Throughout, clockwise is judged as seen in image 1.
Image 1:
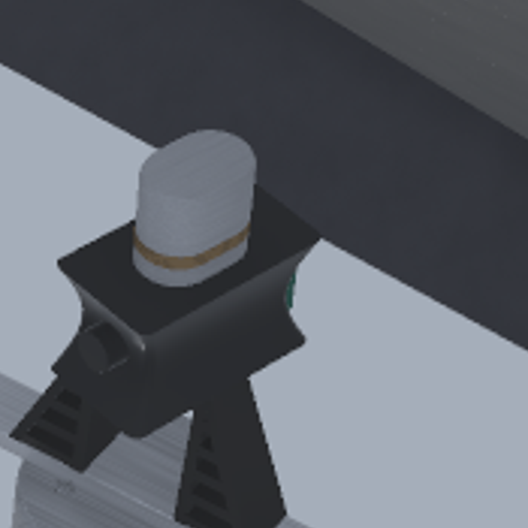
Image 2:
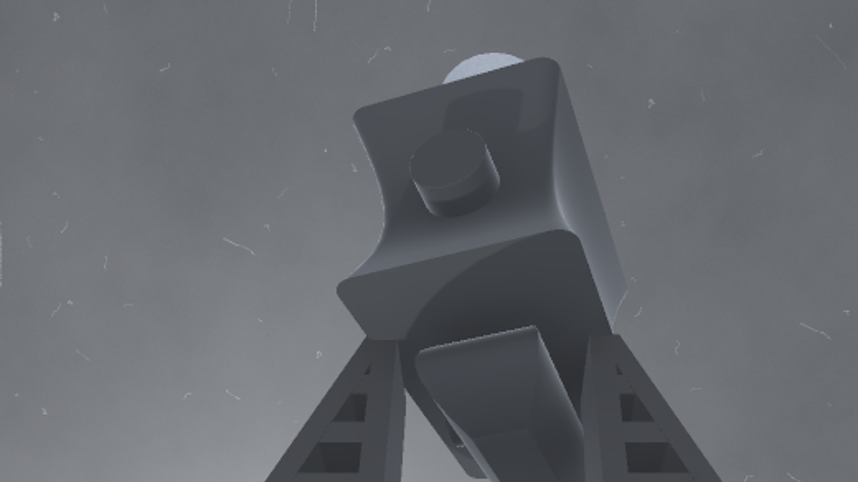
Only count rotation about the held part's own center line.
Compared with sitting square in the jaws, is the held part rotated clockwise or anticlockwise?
clockwise

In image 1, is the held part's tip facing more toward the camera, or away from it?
toward
